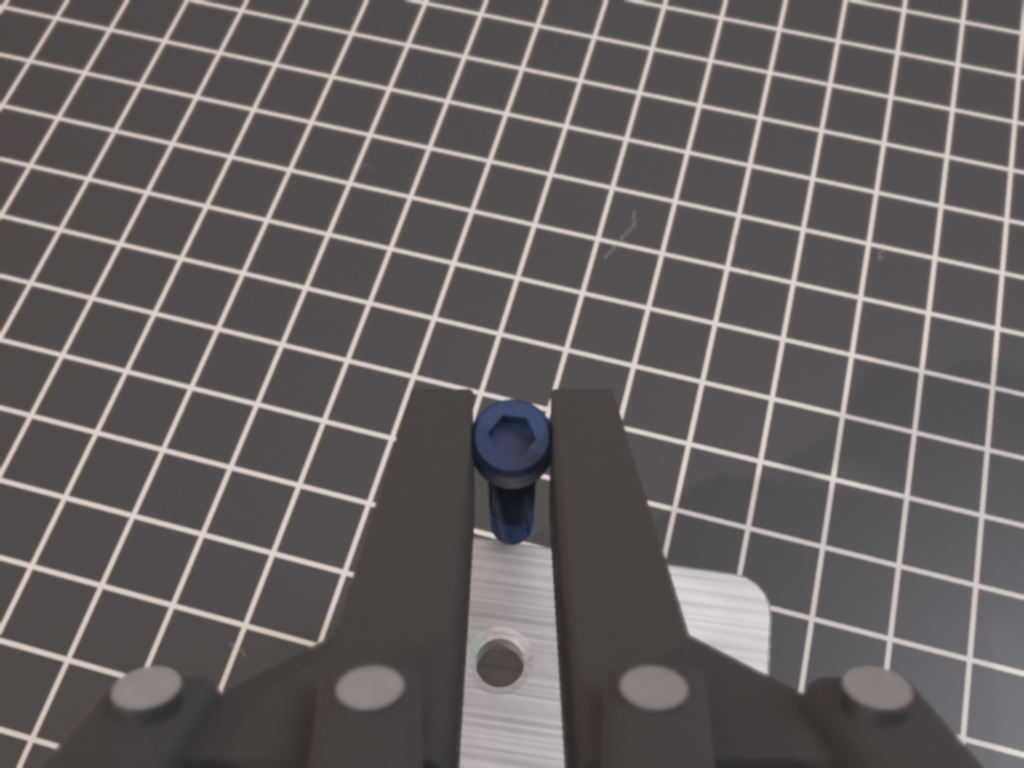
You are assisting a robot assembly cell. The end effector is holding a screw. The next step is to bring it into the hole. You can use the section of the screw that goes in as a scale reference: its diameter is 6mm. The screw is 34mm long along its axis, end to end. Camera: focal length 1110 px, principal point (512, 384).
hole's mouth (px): (499, 660)
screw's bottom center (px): (511, 525)
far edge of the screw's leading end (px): (511, 504)
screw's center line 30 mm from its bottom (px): (512, 449)
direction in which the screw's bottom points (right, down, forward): [0.00, 0.40, 0.92]
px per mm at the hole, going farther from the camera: 7.6
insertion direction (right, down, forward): [0.00, 0.46, 0.89]

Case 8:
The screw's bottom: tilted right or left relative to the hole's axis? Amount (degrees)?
0°

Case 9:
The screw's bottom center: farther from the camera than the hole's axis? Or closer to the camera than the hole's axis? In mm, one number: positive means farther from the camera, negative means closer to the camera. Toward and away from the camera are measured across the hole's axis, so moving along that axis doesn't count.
18.3

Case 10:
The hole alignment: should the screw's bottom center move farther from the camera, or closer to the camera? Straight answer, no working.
closer

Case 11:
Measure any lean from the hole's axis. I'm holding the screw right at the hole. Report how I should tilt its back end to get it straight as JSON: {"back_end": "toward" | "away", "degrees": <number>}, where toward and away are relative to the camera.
{"back_end": "away", "degrees": 3}

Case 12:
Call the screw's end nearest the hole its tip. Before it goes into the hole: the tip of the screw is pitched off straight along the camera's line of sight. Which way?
Away from the lens
